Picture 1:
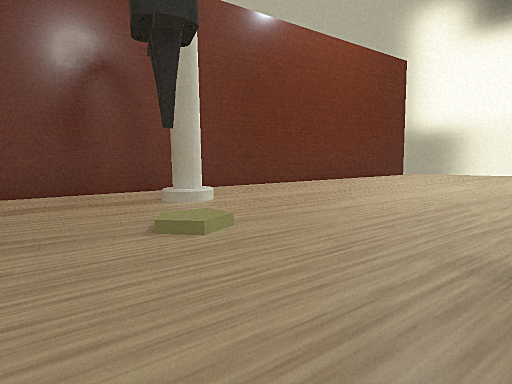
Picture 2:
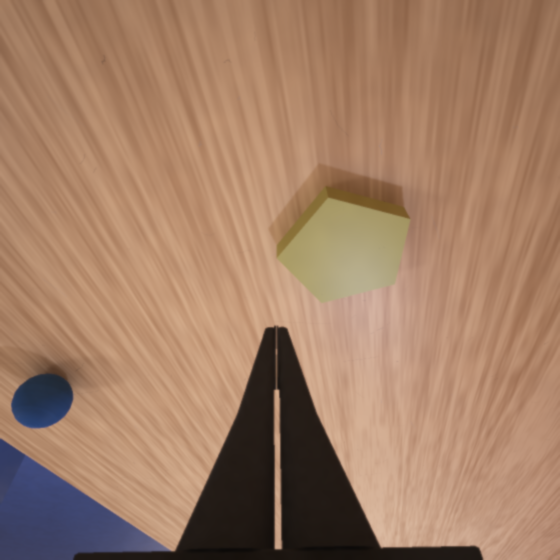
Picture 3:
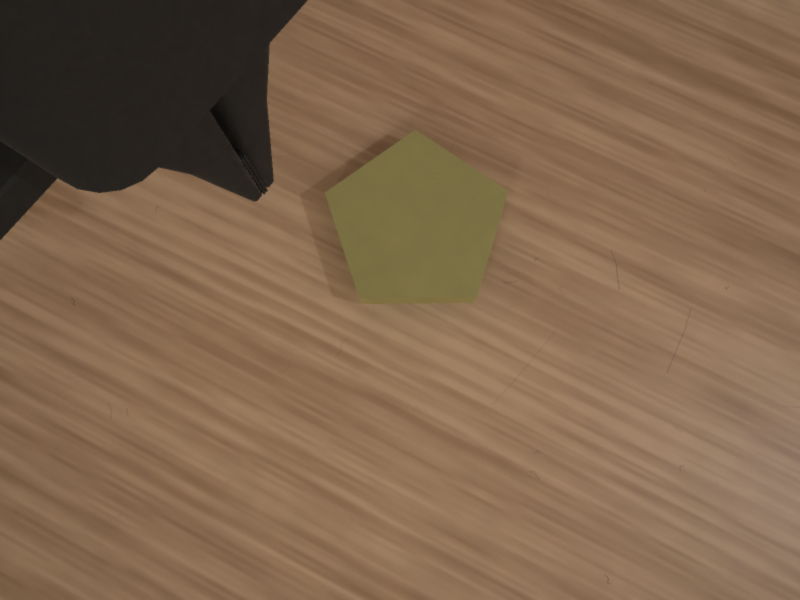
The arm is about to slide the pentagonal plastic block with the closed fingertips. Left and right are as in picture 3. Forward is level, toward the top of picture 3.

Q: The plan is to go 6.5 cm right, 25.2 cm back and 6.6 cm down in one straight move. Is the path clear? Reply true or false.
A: true
